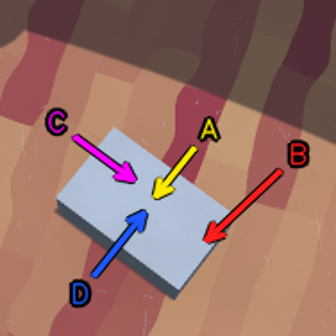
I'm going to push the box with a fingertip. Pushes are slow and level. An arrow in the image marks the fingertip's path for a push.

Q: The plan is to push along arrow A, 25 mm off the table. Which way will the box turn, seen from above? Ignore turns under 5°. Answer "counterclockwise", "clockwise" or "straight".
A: straight
